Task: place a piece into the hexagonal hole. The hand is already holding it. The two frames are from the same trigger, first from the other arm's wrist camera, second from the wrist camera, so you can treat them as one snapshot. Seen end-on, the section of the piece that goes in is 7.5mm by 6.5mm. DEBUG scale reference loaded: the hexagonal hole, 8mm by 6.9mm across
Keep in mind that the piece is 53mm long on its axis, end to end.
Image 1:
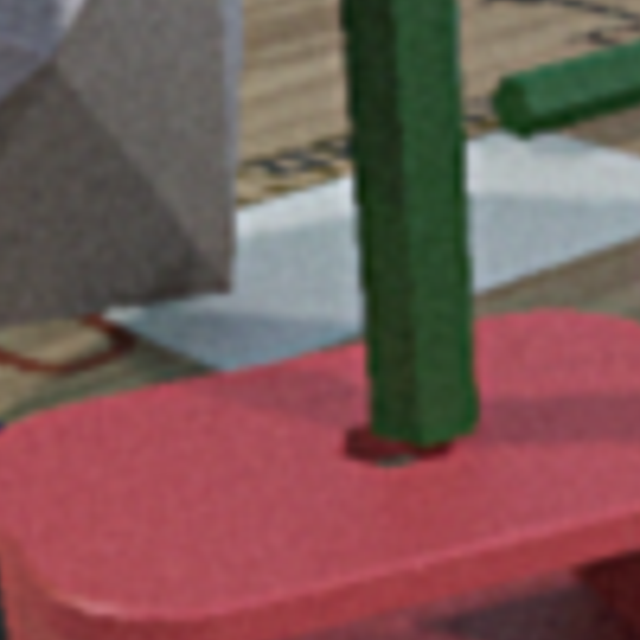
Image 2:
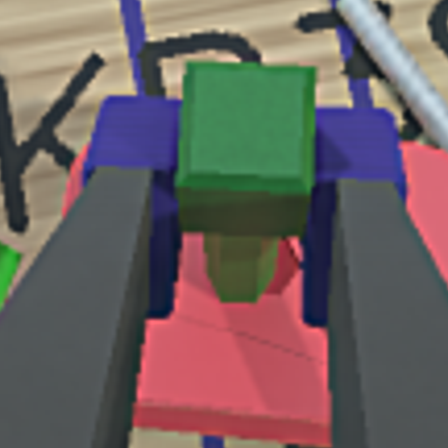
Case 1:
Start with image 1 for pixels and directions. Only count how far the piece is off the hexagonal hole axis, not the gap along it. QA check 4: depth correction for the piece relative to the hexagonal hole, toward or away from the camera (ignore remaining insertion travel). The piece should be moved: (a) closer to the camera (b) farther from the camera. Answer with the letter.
a
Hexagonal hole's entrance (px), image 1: (396, 441)
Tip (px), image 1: (425, 421)
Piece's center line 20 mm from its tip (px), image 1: (405, 102)
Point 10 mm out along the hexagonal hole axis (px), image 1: (386, 285)
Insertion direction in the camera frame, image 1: [0.03, 0.88, 0.47]
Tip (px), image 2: (239, 273)
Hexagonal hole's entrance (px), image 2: (264, 262)
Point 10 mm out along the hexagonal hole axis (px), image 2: (267, 240)
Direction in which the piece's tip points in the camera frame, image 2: [0.00, 0.27, 0.96]
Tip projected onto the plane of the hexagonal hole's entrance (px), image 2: (239, 274)
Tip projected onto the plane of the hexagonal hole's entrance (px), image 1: (425, 424)
